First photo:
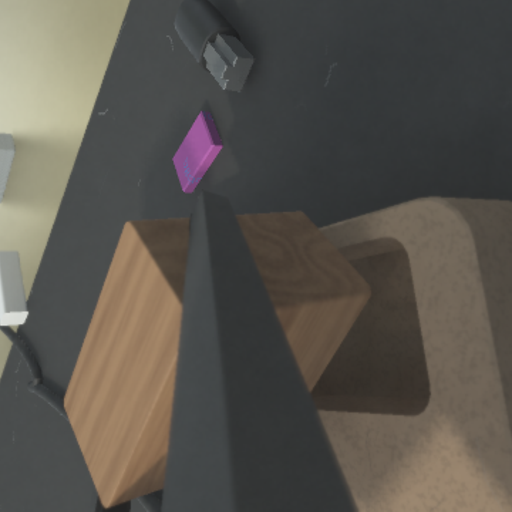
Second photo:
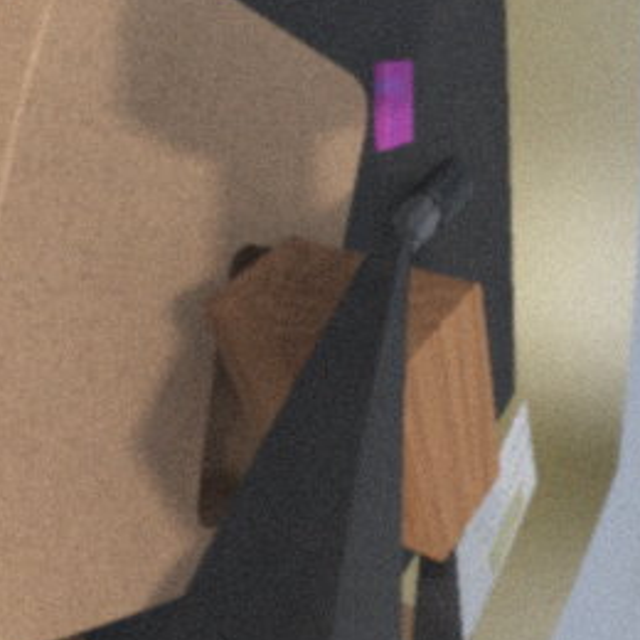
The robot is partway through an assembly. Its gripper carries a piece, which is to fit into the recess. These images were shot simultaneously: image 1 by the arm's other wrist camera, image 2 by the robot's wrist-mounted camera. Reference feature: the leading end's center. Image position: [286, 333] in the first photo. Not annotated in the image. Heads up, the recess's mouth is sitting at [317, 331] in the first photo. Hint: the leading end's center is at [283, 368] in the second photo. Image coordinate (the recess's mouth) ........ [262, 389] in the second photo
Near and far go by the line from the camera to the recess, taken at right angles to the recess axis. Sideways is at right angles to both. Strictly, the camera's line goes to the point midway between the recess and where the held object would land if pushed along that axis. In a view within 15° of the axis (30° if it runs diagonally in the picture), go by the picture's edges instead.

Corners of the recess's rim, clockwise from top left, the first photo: [238, 273], [404, 231], [435, 417], [251, 406]
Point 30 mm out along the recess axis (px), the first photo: [191, 343]
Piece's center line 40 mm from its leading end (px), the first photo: [116, 369]
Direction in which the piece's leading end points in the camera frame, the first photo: [0.80, 0.00, 0.60]
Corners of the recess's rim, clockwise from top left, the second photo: [234, 240], [328, 259], [290, 504], [194, 533]
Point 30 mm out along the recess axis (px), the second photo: [392, 428]
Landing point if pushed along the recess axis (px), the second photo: [266, 363]
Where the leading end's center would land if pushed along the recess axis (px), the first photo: [301, 332]
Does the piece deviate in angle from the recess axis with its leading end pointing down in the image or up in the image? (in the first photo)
Up
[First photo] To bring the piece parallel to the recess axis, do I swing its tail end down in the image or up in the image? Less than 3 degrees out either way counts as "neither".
Up
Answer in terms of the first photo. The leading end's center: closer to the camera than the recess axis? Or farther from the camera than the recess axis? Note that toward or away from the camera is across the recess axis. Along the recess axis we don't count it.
Farther
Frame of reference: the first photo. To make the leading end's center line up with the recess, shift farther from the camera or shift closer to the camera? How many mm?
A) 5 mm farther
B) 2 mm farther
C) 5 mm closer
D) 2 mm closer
C
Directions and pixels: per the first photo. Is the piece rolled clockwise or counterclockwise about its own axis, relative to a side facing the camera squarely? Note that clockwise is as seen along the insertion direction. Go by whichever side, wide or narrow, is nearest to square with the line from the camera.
Counterclockwise
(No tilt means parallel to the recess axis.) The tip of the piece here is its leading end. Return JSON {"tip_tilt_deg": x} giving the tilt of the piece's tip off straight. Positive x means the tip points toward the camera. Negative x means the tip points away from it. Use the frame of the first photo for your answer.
{"tip_tilt_deg": -4}
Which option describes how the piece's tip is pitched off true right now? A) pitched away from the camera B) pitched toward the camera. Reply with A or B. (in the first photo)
A
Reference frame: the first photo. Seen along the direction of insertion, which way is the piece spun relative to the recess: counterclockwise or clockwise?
It's spun counterclockwise.
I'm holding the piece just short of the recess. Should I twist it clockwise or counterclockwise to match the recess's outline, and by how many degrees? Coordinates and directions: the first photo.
Clockwise, 39 degrees.
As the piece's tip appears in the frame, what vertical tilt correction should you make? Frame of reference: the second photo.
Tip tilted down
